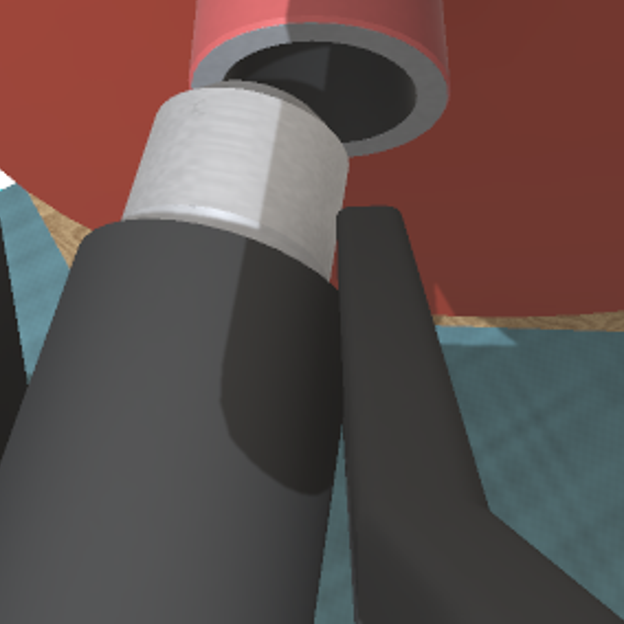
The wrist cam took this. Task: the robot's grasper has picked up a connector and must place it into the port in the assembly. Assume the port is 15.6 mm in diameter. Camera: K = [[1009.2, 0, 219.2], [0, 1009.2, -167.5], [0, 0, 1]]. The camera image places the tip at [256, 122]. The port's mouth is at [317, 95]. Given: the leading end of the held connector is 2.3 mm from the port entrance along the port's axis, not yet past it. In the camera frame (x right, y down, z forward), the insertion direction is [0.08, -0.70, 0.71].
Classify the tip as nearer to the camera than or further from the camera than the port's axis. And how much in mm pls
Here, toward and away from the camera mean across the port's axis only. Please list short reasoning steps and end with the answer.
Tip at [256, 122], port at [317, 95]
Gap along the axis ≈ 2.3 mm
Pushed straight in, it lands at [257, 96]
Its miss has a component of 3.9 px further from the camera
Scale that way ≈ 6.55 px/mm
Offset = 3.9 / 6.55 = 0.6 mm
So: further, 0.6 mm
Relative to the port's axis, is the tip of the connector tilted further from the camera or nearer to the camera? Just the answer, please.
further
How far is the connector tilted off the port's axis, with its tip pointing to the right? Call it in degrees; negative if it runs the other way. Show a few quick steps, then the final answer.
Tip at [256, 122]
30 mm back along its center line: [145, 567]
If it were straight, that would be at [230, 589]
The difference has a component of 85.1 px to the left
At about 17.22 px/mm, that's 85.1 / 17.22 = 4.9 mm
Its tail end leans asin(4.9 / 30) = 9° that way, so its tip points to the right
So: +9
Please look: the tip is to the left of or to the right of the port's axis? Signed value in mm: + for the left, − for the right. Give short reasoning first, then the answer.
Tip at [256, 122], port at [317, 95]
Gap along the axis ≈ 2.3 mm
Pushed straight in, it lands at [257, 96]
Its miss has a component of 60.1 px to the left
Scale that way ≈ 12.48 px/mm
Offset = 60.1 / 12.48 = 4.8 mm
So: +4.8
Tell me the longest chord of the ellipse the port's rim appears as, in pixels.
196 px
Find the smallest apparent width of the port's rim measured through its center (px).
103 px
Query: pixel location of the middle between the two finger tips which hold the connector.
[175, 318]
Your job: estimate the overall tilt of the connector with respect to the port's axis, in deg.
10°
